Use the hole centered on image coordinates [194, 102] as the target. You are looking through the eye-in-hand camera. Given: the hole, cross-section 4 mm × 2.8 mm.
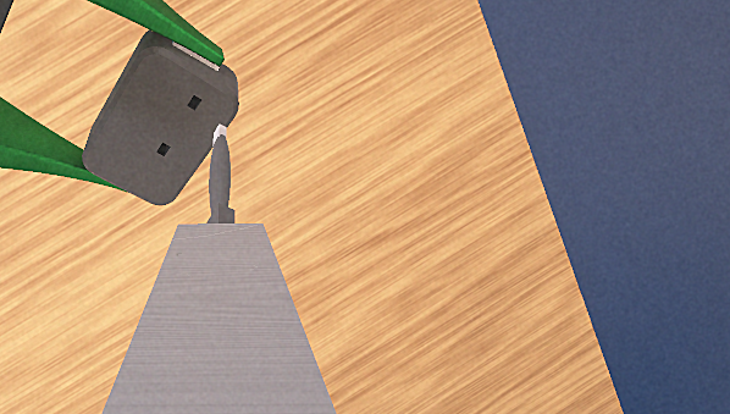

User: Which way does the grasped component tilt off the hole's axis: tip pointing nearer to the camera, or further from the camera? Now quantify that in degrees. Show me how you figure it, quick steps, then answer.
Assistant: If it were straight, the grasped component would be seen about 28° from end-on
It's seen about 27° from end-on
Its back end leans 28 - 27 = 1° nearer to the camera, so its tip points further from the camera
So: Further, 1 degree
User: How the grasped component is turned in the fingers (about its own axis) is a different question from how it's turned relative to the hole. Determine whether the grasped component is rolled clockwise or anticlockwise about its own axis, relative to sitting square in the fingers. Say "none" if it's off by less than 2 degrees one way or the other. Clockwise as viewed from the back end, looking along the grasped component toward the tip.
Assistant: Clockwise
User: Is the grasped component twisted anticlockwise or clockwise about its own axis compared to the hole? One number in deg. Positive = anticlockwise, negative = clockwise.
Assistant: +6
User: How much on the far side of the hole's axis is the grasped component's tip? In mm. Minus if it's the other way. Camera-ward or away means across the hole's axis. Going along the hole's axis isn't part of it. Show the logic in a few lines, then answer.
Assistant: Tip at (219, 130), hole at (194, 102)
Gap along the axis ≈ 11.4 mm
Pushed straight in, it lands at (219, 111)
Its miss has a component of 7.5 px further from the camera
Scale that way ≈ 3.2 px/mm
Offset = 7.5 / 3.2 = 2.3 mm
So: +2.3
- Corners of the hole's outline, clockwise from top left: (194, 94), (202, 99), (195, 110), (186, 105)
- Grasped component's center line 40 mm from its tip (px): (219, 211)
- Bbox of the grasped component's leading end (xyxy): [213, 123, 226, 137]
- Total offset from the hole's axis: 7.8 mm
